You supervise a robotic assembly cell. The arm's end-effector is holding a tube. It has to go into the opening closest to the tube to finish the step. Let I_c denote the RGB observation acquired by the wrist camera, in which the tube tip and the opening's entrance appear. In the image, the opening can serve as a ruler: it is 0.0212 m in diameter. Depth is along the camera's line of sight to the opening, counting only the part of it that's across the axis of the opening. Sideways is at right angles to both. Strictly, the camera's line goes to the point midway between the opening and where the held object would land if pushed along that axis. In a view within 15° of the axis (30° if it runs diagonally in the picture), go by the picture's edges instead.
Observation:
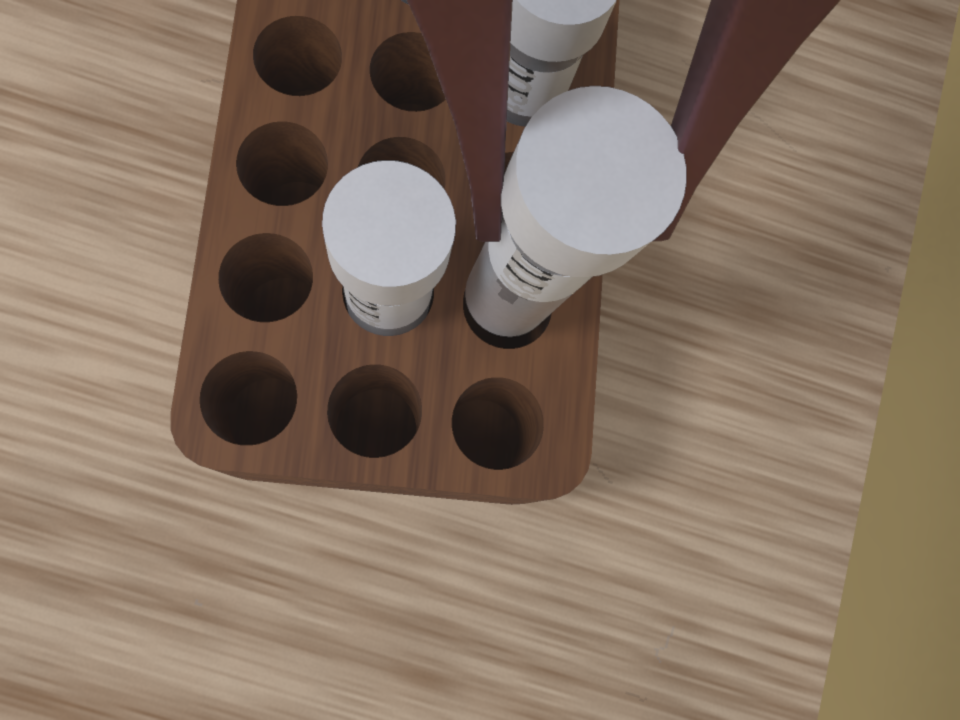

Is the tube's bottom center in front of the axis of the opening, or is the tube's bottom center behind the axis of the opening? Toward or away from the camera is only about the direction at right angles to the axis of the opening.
Behind
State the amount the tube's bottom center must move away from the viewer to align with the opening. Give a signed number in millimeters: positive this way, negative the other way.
-1.0
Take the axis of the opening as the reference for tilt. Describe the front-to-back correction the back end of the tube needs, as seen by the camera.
Leaning away from the camera
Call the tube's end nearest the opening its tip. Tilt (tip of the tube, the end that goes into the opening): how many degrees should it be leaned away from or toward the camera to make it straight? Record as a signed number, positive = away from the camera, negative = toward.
-3°
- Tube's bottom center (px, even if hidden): [507, 294]
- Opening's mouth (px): [507, 304]
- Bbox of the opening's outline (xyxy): [462, 261, 552, 349]
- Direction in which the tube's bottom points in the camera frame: [-0.12, 0.13, 0.98]
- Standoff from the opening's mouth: 3.8 mm
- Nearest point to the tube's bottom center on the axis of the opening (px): [510, 300]
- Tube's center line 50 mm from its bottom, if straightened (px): [548, 218]
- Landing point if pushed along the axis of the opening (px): [505, 299]
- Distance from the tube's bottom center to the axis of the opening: 1.5 mm
